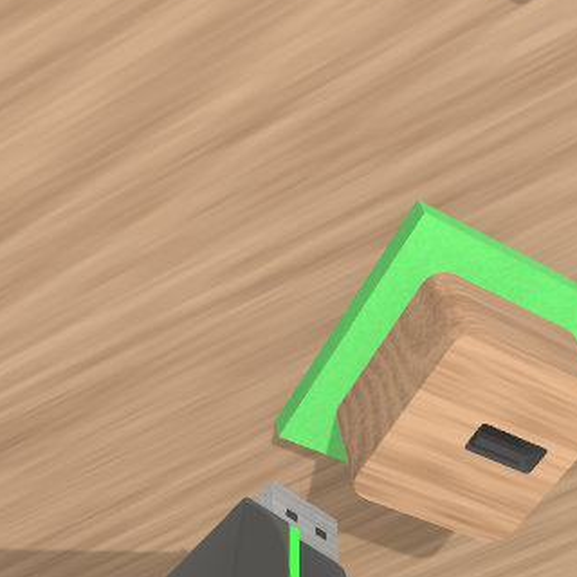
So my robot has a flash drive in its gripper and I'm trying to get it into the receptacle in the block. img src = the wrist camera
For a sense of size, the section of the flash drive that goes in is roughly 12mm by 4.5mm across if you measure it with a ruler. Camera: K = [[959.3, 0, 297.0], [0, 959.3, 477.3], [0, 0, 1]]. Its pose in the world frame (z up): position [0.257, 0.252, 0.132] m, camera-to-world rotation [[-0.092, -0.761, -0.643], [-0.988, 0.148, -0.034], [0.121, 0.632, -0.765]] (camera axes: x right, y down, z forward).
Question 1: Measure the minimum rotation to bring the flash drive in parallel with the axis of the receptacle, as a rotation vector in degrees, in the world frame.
[7, -4, 0]
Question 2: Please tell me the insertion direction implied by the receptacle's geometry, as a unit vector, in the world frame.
[0.00, 0.00, -1.00]
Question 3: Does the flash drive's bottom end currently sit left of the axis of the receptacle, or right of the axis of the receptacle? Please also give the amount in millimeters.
32 mm left
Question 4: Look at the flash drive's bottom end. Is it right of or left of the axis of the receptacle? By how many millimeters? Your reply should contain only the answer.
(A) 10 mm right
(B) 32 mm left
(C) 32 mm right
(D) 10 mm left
B
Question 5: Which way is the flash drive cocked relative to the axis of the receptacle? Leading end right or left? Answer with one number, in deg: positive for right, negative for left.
6
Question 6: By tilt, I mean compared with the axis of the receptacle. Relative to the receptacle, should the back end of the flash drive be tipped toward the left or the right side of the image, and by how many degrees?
Toward the right side, 6 degrees
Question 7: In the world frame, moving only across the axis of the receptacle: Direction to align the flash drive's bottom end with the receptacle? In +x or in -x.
+x
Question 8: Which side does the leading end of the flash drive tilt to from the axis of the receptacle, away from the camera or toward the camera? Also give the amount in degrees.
5° away
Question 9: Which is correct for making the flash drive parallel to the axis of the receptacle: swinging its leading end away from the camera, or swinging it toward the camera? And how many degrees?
5° toward
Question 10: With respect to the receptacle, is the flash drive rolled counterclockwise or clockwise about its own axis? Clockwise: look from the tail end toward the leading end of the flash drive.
clockwise
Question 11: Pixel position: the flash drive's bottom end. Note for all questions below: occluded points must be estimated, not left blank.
(296, 509)
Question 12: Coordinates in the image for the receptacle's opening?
(506, 449)
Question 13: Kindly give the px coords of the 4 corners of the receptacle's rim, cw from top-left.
(483, 422), (549, 450), (528, 475), (462, 448)
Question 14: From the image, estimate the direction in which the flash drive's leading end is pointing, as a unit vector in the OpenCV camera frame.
[0.00, -0.60, 0.80]
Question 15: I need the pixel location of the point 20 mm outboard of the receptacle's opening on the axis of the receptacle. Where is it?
(549, 539)
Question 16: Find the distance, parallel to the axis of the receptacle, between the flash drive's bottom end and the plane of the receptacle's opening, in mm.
5 mm
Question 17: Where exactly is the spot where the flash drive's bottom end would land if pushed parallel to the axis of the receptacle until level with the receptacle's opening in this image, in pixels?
(292, 486)
